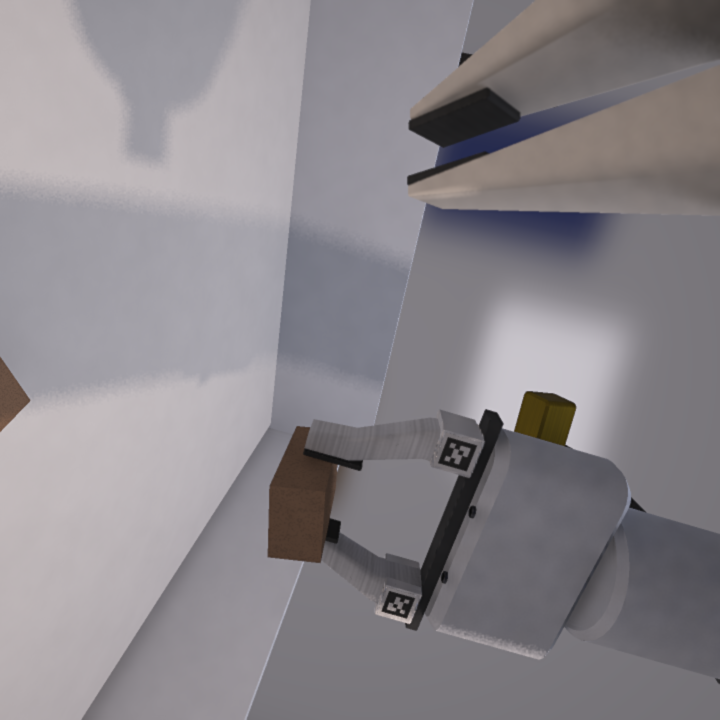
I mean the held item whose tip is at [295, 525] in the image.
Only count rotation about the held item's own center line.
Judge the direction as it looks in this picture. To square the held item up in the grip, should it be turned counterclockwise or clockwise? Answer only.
clockwise
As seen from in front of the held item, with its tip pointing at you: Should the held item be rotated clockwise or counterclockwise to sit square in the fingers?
clockwise
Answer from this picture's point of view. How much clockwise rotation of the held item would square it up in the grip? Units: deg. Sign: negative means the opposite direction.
11.5
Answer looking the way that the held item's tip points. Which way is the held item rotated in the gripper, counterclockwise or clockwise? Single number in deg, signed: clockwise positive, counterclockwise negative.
11.5
